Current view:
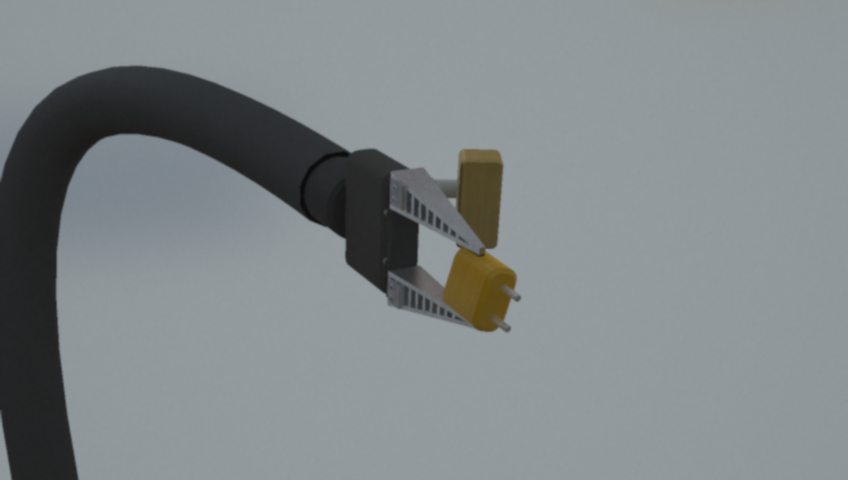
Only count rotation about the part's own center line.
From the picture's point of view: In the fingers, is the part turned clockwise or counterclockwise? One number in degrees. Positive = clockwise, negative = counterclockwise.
16
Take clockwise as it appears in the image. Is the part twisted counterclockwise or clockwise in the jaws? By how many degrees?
clockwise, 16 degrees
